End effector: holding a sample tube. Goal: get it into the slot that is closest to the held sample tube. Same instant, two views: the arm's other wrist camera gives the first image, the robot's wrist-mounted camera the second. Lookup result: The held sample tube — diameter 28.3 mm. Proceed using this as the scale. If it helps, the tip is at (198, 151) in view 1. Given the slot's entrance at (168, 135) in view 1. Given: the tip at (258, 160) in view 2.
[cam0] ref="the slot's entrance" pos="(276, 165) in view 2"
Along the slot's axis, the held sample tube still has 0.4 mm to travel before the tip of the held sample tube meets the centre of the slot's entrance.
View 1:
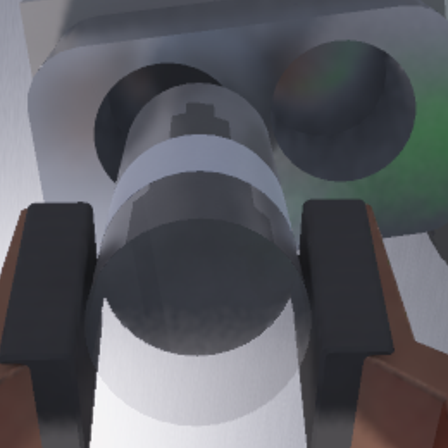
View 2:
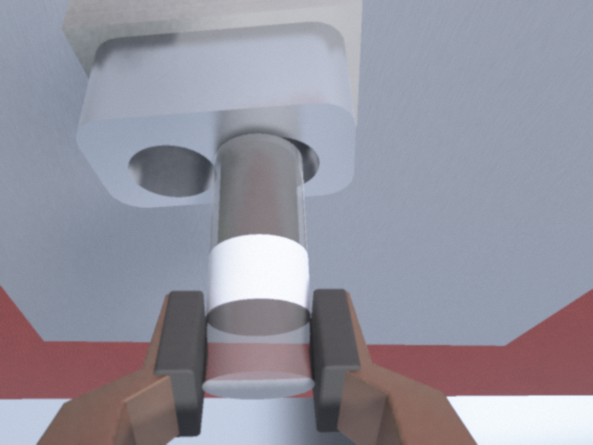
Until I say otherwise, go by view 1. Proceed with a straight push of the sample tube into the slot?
No. Move the sample tube 0.60 cm to the left and 0.30 cm nearer to the camera. Then slide it straight in.
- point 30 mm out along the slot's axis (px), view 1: (163, 186)
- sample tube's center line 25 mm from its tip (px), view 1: (198, 195)
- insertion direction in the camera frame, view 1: [-0.08, -0.22, 0.97]
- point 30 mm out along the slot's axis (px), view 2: (278, 244)
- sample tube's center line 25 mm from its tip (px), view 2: (258, 226)
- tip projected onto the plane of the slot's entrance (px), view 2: (258, 159)
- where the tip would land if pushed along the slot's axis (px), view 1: (198, 151)
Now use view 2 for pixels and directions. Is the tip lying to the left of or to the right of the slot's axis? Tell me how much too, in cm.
0.58 cm left
